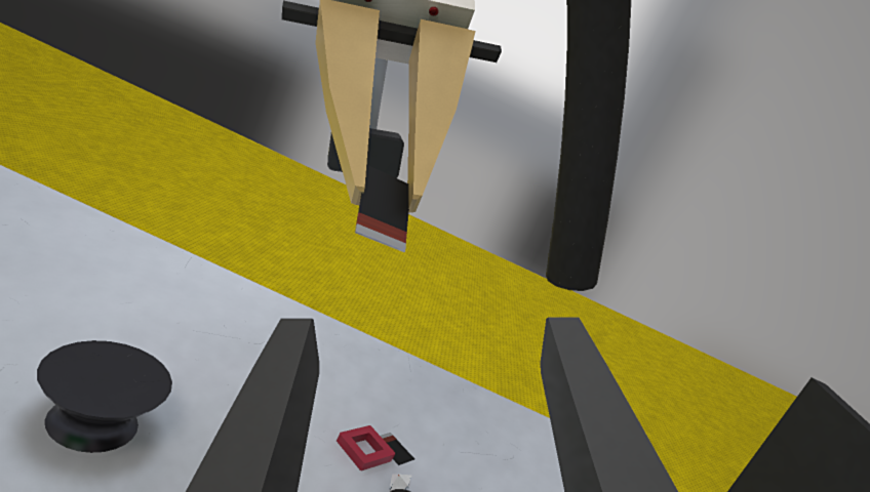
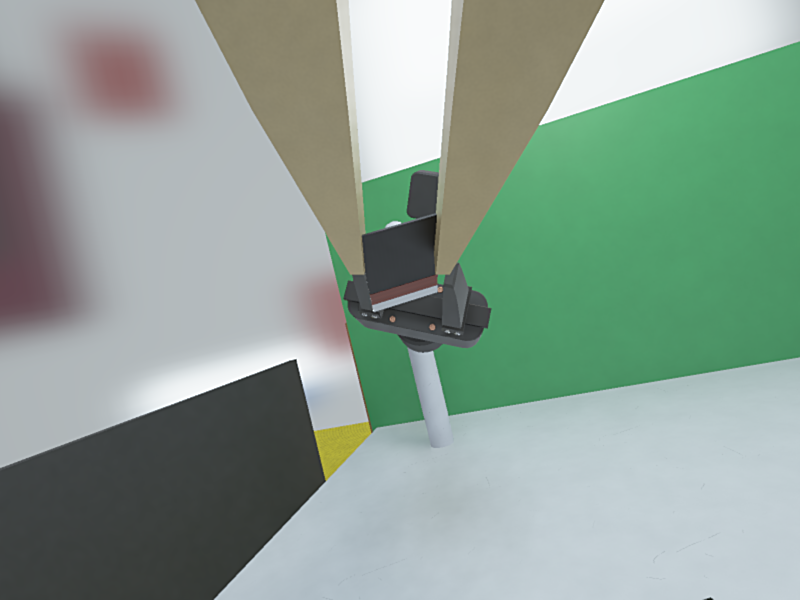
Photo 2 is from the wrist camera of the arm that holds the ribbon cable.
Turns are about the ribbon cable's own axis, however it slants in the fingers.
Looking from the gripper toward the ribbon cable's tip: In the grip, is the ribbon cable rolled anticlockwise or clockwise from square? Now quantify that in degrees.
Anticlockwise, 18.1°

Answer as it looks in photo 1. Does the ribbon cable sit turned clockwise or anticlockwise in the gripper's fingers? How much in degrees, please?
Clockwise, 18.1°

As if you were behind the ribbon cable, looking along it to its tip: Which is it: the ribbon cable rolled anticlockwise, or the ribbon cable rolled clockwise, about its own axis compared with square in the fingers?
Anticlockwise
